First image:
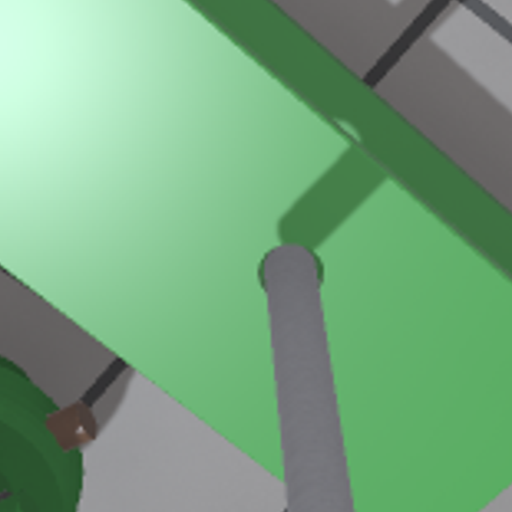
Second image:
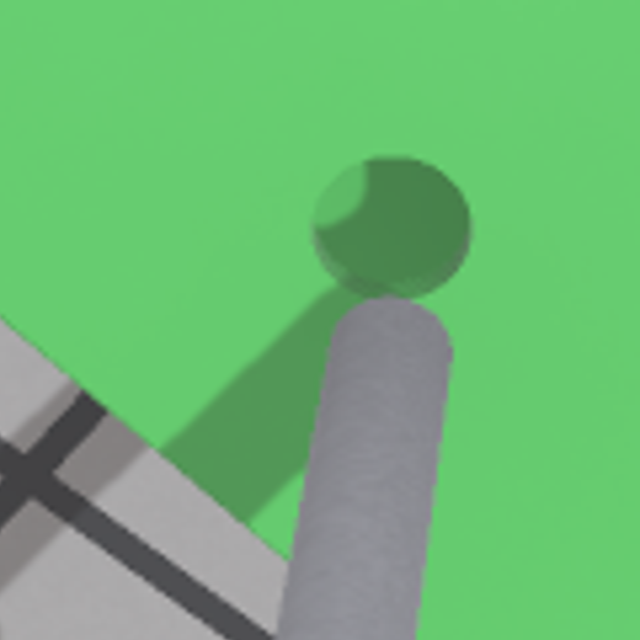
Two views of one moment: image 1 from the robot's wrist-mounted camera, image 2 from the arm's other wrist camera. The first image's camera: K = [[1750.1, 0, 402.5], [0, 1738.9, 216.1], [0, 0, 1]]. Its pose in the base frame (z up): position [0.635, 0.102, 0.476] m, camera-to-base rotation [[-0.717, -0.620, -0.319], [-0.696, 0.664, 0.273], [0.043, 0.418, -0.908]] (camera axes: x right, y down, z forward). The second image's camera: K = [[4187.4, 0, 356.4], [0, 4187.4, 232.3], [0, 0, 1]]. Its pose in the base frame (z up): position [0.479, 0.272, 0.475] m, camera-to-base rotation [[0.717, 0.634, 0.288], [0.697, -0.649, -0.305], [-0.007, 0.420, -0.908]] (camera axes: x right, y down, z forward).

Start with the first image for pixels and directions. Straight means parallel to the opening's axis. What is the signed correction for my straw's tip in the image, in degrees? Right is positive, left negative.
4°
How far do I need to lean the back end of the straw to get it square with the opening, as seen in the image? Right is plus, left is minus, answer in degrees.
-4°
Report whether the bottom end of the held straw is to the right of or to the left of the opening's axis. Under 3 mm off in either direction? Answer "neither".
neither
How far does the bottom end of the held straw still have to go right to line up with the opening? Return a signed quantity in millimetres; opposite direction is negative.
0.2
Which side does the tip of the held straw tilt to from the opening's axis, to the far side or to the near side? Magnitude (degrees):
0°
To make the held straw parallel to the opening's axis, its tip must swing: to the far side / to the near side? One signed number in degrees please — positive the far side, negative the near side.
0
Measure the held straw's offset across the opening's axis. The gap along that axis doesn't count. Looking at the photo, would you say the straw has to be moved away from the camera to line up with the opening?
Yes
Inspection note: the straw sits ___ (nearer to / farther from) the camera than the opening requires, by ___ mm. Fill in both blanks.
Nearer to, 4.9 mm
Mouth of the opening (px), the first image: [291, 273]
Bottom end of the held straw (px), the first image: [289, 267]
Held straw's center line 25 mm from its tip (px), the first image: [300, 347]
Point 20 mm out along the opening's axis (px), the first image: [289, 335]
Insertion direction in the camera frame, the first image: [-0.04, -0.42, 0.91]
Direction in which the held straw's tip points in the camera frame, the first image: [-0.11, -0.41, 0.90]
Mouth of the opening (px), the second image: [391, 229]
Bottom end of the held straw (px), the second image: [391, 352]
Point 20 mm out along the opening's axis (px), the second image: [392, 371]
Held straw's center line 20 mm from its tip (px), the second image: [366, 506]
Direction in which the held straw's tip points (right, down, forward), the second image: [0.08, -0.42, 0.90]
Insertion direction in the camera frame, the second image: [0.01, -0.42, 0.91]
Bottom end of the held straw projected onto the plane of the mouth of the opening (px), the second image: [390, 298]
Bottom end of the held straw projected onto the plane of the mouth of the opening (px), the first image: [290, 245]
